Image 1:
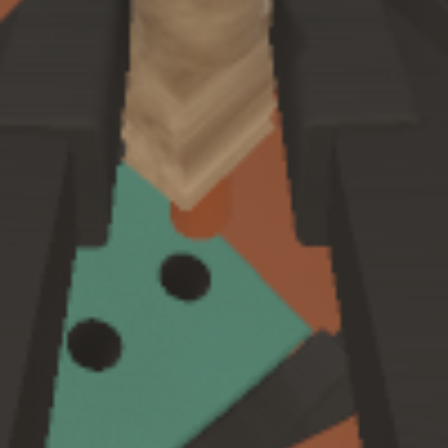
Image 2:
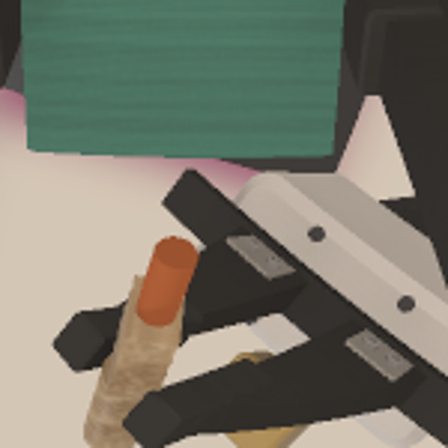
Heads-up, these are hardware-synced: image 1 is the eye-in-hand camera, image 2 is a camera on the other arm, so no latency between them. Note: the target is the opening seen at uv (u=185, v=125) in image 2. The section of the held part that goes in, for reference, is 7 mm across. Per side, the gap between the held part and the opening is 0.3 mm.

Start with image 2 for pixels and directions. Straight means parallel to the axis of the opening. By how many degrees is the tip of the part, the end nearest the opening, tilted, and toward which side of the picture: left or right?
11° to the right
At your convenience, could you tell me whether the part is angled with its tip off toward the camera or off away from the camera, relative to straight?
Toward
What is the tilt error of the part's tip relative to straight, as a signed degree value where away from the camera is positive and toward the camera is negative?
-14°
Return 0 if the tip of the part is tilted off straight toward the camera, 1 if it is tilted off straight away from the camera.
0
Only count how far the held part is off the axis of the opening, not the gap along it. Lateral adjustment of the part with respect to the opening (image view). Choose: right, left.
Right
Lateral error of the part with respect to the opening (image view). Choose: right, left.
Left
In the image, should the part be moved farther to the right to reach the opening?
Yes
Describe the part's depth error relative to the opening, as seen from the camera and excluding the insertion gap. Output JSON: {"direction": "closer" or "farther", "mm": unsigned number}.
{"direction": "farther", "mm": 8.4}
